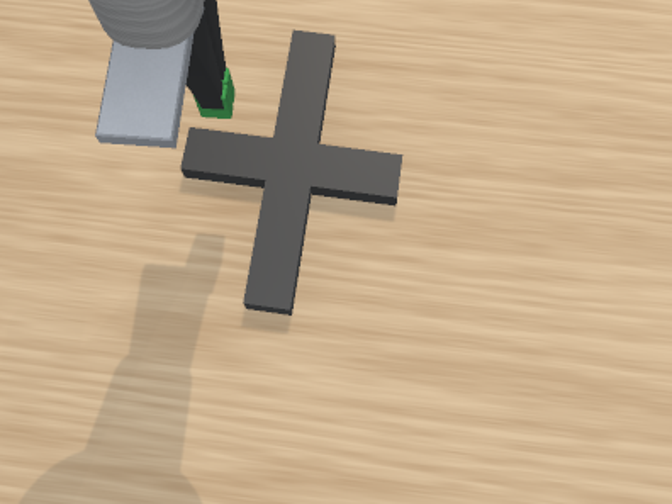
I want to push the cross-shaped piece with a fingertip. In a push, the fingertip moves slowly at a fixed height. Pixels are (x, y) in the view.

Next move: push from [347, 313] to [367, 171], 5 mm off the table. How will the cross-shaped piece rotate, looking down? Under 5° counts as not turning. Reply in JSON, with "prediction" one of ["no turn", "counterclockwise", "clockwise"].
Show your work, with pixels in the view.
In the view, it goes mostly up.
The center of mass is at [292, 166].
The push's line passes right of the center of mass.
Pushing up, right of the center of mass, turns it counterclockwise.
Answer: {"prediction": "counterclockwise"}
